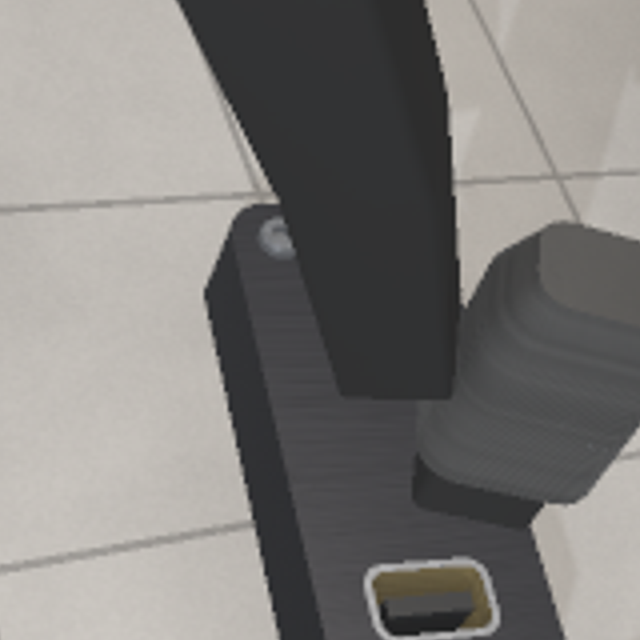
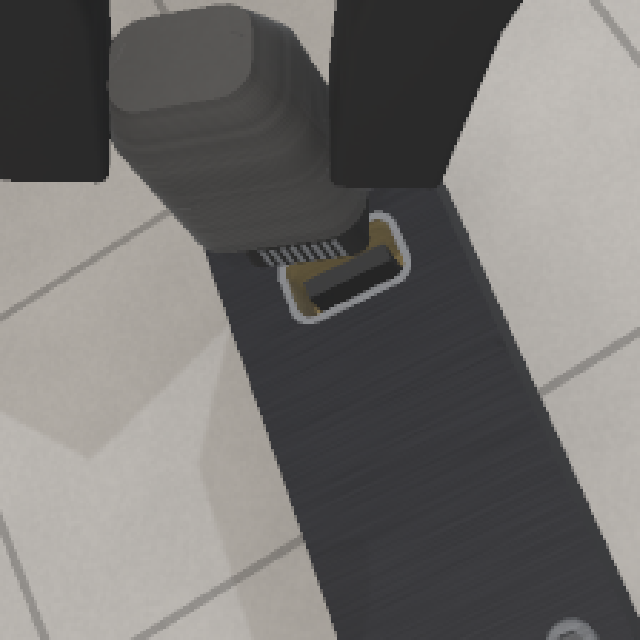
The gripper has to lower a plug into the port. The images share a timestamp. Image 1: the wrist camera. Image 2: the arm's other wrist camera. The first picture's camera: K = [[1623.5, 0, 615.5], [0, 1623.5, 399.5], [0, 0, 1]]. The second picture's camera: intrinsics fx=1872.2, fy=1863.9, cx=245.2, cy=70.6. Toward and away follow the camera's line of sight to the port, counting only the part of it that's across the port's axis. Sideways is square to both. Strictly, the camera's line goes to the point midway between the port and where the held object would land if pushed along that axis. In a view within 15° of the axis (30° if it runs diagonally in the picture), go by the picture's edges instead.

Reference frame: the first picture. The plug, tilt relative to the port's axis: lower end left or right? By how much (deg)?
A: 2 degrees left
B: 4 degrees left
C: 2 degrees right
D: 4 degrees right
C

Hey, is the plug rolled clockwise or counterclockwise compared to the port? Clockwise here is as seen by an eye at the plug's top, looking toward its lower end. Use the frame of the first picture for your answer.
Clockwise

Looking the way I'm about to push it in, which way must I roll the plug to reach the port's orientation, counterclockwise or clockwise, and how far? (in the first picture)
Counterclockwise, 19°.

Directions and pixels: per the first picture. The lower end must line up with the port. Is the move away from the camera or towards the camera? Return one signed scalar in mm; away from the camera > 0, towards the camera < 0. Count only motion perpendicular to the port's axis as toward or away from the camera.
-1.8

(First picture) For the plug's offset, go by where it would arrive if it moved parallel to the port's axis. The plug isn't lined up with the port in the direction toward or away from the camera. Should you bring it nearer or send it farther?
Nearer

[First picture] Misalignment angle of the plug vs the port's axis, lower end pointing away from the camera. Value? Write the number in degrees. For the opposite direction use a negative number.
+1

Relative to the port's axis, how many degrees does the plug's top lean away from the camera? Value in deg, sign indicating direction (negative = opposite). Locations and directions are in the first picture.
-1

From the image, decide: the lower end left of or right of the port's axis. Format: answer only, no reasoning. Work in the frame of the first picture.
Left

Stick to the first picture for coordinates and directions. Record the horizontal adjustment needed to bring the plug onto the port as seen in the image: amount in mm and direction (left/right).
3.4 mm right
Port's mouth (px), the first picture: (432, 600)
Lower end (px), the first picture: (472, 489)
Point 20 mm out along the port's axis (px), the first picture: (504, 506)
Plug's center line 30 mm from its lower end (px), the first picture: (589, 311)
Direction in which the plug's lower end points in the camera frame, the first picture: [-0.39, 0.54, 0.75]
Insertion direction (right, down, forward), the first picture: [-0.42, 0.53, 0.73]
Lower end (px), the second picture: (309, 230)
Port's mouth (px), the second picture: (343, 268)
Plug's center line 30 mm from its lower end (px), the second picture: (200, 85)
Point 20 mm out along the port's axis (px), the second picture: (277, 190)
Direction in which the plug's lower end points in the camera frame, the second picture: [0.34, 0.48, 0.81]
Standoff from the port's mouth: 16.7 mm
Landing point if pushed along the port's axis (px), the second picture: (364, 293)
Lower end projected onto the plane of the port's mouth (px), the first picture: (415, 568)

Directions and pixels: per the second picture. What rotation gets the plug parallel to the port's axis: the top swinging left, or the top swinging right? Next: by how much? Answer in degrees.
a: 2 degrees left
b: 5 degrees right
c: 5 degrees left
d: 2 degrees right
a
